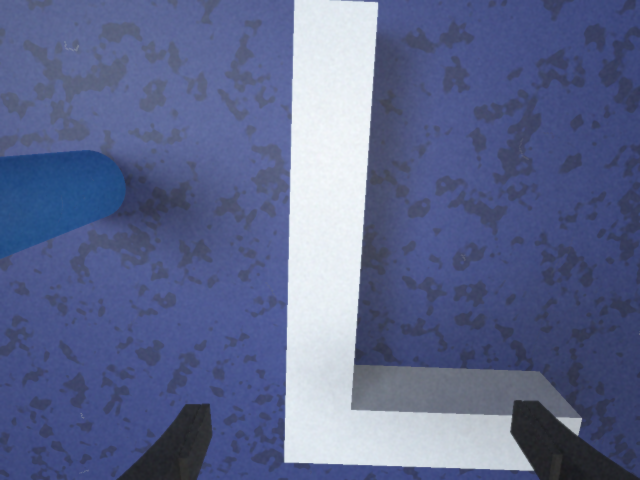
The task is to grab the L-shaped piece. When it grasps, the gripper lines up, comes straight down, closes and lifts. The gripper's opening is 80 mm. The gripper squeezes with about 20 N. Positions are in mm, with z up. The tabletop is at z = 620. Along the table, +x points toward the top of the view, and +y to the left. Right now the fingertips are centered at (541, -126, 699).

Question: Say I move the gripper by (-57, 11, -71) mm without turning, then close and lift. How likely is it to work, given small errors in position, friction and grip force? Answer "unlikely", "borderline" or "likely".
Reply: unlikely

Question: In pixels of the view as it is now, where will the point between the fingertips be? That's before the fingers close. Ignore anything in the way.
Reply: (319, 422)

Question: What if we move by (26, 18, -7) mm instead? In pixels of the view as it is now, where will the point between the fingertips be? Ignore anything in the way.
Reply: (293, 316)
